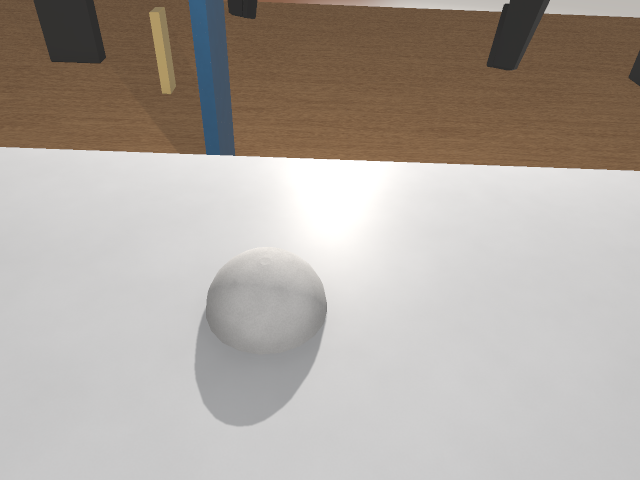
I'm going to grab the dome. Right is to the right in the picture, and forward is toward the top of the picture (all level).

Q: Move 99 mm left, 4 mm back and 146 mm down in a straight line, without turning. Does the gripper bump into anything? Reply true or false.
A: true
